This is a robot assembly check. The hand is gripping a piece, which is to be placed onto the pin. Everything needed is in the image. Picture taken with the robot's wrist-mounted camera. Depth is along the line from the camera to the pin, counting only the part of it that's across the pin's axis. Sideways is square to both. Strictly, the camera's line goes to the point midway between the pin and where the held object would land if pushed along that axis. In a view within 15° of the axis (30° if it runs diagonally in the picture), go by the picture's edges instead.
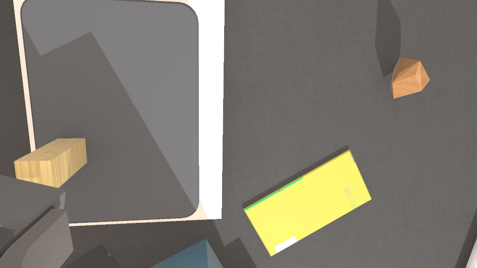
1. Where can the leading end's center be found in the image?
(29,210)
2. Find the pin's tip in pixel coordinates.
(34,176)
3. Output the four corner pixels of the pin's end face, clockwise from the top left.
(13,161), (50,160), (53,192), (18,193)
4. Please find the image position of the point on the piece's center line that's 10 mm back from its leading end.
(5,230)
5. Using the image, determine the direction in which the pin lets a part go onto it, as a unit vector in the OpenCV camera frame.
[-0.15, -0.20, 0.97]
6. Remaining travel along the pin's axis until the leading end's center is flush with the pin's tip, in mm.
10 mm
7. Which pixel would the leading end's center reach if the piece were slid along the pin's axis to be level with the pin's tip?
(43,198)
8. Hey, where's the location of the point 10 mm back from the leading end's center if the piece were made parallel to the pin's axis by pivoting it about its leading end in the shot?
(10,227)
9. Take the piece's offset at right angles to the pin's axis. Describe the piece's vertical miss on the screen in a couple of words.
Too far down
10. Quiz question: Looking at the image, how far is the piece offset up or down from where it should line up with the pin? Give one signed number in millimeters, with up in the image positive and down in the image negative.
-7 mm
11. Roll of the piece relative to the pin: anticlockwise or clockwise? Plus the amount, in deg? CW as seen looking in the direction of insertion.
clockwise, 13°
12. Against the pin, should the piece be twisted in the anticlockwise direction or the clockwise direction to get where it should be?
anticlockwise
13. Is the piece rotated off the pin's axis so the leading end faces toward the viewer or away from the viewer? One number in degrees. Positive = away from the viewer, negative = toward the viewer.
-10
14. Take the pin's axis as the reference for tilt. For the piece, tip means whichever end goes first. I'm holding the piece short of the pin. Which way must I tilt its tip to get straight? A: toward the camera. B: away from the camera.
B
